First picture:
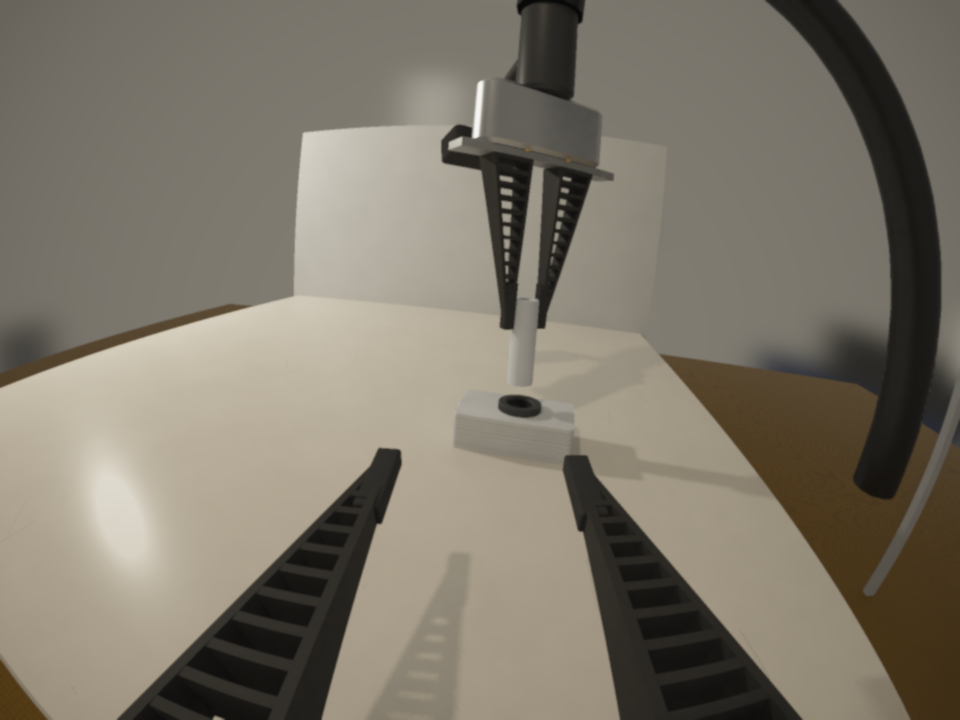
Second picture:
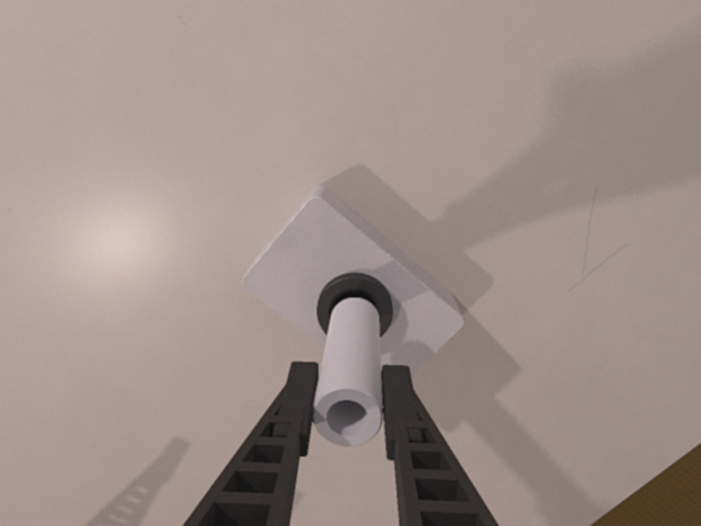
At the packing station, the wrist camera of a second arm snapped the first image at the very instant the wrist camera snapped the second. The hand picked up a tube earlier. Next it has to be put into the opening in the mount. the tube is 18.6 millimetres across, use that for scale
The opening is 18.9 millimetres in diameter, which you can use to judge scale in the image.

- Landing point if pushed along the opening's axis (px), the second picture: (355,305)
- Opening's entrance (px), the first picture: (520,402)
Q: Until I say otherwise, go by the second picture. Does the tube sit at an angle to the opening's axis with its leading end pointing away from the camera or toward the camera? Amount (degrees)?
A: Away, 2 degrees
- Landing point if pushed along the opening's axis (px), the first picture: (517,400)
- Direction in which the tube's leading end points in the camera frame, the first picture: [-0.05, 0.96, 0.26]
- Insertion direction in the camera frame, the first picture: [-0.08, 0.96, 0.28]
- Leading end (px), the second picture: (355,320)
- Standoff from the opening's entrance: 1.38 cm
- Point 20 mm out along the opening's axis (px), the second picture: (354,336)
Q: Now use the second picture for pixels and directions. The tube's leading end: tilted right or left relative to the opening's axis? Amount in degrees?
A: Right, 1 degree
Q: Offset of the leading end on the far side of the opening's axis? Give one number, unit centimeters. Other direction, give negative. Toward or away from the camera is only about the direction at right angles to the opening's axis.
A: -0.36
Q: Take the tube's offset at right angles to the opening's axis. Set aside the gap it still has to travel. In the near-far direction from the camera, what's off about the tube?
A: It's too near the camera.
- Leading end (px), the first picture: (519,382)
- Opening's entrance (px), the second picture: (354,313)
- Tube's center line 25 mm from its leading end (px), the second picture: (352,351)
